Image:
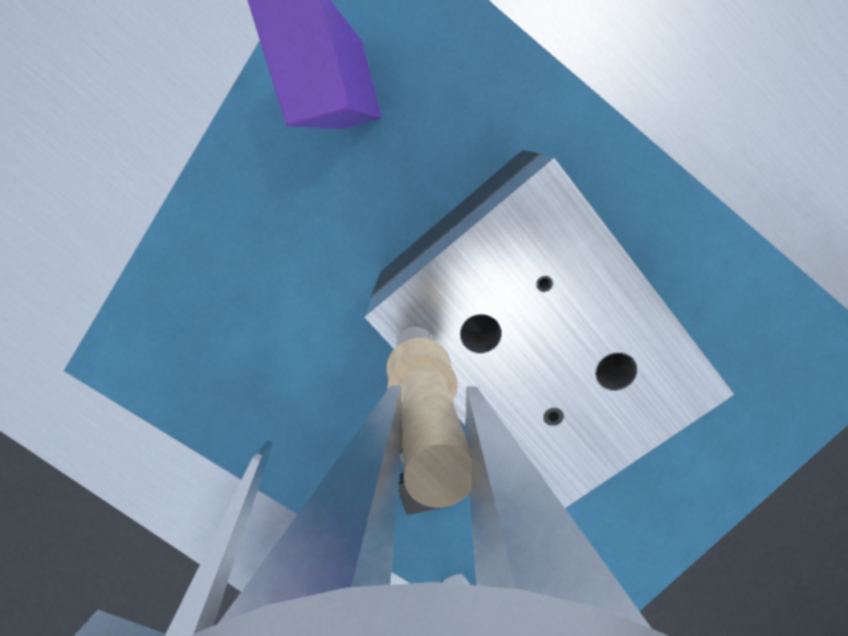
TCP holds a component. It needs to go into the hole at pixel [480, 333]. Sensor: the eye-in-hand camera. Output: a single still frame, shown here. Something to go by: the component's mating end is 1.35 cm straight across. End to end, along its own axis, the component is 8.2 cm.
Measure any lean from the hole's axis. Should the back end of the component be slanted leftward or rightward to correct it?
It should be slanted leftward.
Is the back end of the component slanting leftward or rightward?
It slants rightward.
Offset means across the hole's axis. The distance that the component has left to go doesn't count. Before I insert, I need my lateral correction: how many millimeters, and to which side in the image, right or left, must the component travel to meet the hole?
23.5 mm, right
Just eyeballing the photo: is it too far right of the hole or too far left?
It's too far left.
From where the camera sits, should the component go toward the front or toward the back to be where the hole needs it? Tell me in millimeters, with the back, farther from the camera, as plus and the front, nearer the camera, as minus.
-2.0 mm
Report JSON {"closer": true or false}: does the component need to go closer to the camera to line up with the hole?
{"closer": true}
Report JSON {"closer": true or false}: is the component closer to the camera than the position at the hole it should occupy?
{"closer": false}
